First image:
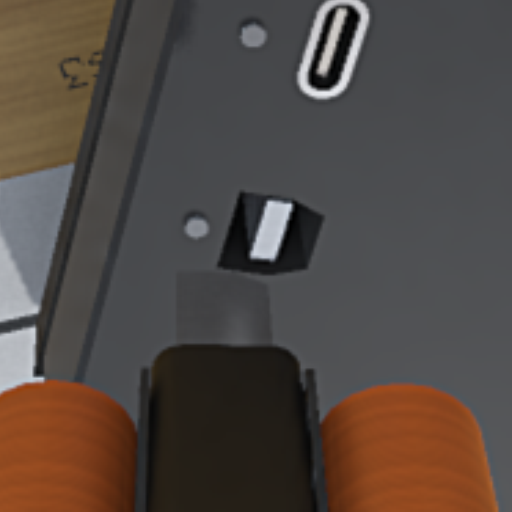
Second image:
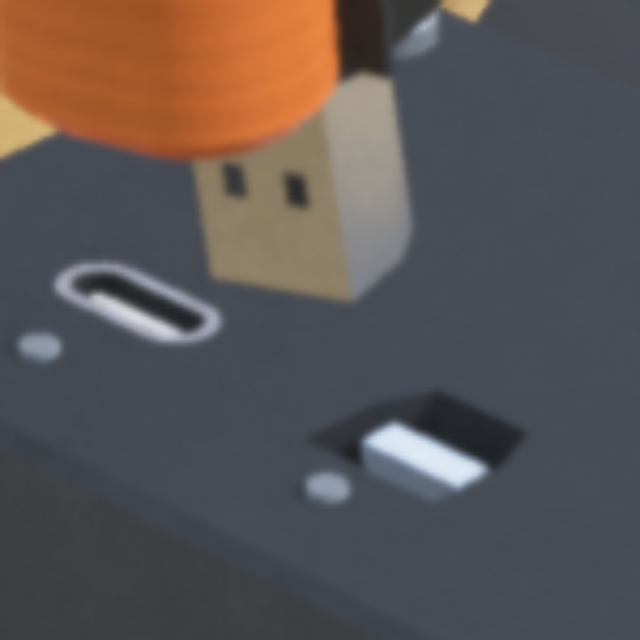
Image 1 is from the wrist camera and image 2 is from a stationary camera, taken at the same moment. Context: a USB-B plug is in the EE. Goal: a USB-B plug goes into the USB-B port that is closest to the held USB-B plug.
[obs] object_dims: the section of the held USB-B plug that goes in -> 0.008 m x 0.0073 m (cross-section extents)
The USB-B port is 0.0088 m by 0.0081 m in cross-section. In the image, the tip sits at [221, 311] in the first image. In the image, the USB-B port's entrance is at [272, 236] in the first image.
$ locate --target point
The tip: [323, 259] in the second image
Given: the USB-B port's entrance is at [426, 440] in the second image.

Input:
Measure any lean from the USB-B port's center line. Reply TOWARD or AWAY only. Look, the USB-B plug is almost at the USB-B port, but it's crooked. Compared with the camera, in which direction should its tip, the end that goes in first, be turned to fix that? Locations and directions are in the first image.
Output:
TOWARD
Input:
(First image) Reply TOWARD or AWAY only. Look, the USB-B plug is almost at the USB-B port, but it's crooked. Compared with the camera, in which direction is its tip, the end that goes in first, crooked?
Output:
AWAY
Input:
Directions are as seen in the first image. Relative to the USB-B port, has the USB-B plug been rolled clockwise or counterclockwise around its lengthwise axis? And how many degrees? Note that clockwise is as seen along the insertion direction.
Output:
12° counterclockwise
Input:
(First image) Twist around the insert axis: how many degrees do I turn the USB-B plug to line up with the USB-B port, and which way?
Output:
12°, clockwise
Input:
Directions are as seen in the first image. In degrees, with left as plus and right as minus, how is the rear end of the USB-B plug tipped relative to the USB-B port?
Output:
+2°
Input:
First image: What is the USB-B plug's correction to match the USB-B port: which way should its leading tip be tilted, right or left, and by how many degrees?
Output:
Left, 2 degrees
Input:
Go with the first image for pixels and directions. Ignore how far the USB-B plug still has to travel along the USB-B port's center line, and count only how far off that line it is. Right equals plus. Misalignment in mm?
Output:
-5 mm
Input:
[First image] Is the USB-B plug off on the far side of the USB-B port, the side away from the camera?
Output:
No
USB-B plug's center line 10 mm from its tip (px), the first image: [224, 395]
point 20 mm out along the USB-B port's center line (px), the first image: [296, 412]
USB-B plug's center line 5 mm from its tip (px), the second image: [309, 164]
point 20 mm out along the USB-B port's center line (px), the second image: [422, 67]
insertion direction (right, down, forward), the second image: [0.01, 0.95, 0.31]
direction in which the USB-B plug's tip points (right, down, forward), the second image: [0.14, 0.95, 0.28]
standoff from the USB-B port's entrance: 12 mm
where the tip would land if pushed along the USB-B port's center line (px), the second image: [327, 474]
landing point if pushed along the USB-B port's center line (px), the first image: [213, 217]
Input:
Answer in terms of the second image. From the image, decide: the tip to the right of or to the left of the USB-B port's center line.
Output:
left
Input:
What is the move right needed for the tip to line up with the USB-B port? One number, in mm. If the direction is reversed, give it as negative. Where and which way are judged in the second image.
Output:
5
